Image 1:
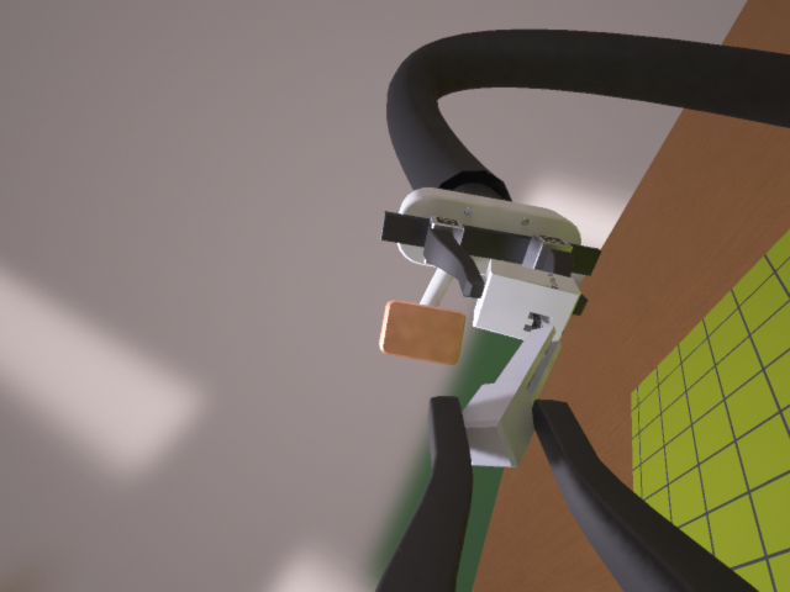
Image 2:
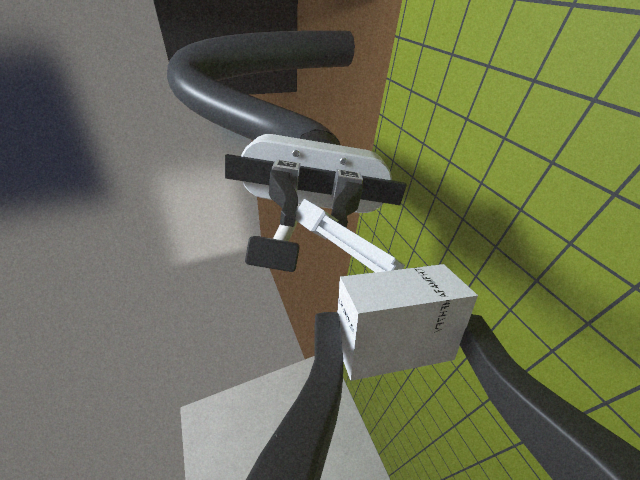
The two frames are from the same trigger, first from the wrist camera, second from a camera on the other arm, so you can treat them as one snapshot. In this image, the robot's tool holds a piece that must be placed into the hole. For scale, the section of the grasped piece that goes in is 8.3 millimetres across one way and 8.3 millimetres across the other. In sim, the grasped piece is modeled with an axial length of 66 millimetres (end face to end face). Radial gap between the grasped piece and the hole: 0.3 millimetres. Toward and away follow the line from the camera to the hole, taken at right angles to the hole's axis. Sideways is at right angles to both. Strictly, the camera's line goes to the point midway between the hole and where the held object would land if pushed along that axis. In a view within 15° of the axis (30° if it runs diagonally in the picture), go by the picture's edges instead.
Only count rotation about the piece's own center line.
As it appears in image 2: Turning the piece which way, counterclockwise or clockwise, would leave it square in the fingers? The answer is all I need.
counterclockwise

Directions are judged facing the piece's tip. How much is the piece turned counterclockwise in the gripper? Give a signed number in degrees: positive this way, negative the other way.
-29

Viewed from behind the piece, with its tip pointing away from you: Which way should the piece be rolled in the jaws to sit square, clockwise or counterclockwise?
clockwise
